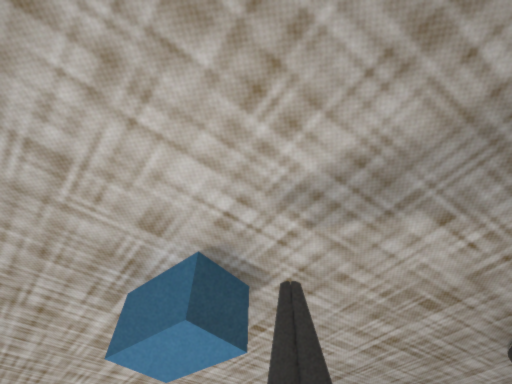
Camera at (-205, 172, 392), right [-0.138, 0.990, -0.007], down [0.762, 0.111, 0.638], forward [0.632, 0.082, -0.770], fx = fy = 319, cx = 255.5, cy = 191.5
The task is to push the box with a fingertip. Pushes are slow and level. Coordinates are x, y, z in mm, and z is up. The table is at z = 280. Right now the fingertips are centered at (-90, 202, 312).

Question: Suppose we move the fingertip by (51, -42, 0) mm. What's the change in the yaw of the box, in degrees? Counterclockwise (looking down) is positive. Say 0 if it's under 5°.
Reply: 0

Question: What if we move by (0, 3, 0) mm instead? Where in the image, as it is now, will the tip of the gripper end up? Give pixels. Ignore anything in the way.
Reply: (296, 286)

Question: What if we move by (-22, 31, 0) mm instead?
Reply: (377, 260)

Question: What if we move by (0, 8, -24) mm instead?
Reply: (302, 244)

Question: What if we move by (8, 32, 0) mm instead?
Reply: (356, 301)

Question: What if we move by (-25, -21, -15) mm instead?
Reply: (248, 214)

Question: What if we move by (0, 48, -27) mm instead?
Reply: (379, 248)

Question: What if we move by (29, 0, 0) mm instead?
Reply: (277, 320)
